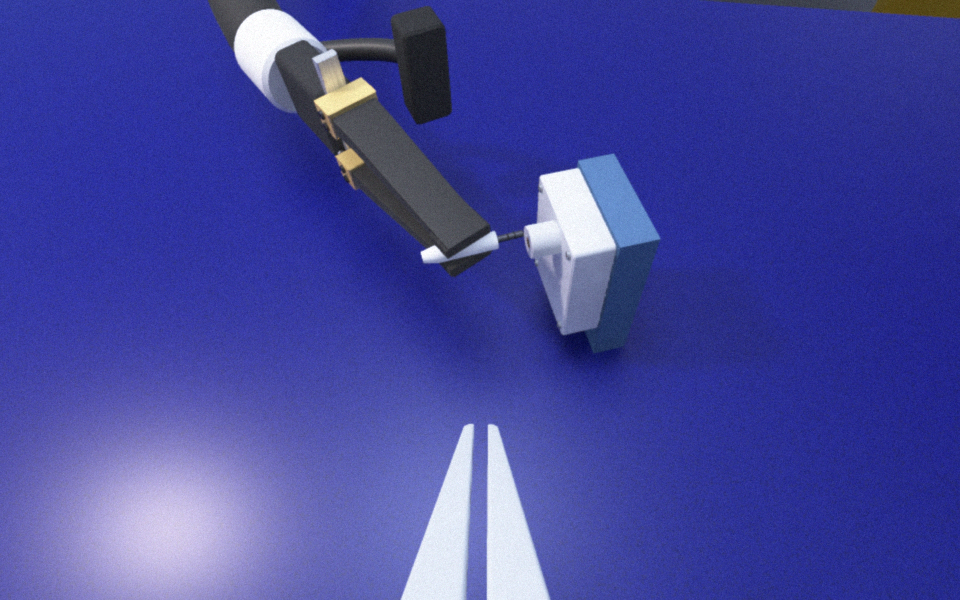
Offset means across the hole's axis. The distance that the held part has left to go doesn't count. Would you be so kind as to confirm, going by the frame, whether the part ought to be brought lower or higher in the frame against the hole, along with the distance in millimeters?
Lower, 5.1 mm
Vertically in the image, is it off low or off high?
High
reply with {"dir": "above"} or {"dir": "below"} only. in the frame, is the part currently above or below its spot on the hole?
{"dir": "above"}
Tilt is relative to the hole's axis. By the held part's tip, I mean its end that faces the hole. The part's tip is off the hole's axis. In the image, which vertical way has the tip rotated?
Up
